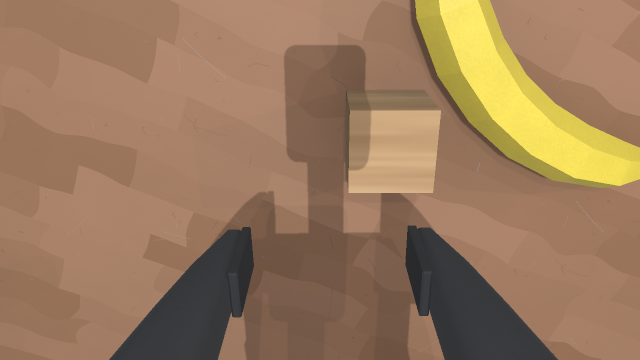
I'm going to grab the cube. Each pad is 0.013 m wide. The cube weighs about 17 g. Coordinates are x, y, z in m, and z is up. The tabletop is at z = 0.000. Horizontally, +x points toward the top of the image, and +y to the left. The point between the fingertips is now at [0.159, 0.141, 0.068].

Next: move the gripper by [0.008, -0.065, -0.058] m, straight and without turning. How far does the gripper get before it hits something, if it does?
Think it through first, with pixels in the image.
Path of the gripper's tip: [329, 245] to [493, 152]
Height above the table: 0.068 m to 0.010 m
After 0.056 m, a finger hits the cube at [377, 164].
Answer: About 0.056 m

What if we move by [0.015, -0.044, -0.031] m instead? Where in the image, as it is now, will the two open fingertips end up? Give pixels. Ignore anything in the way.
[391, 162] and [524, 160]

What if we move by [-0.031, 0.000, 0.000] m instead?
[258, 329] and [399, 328]

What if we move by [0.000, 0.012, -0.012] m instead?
[220, 226] and [362, 225]

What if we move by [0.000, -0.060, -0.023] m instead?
[439, 210] and [574, 209]

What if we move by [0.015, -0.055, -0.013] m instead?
[435, 184] and [585, 182]

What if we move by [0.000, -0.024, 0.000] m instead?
[335, 246] and [490, 245]

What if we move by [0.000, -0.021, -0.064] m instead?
[323, 165] and [431, 163]

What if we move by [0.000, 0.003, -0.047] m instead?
[262, 182] and [380, 180]
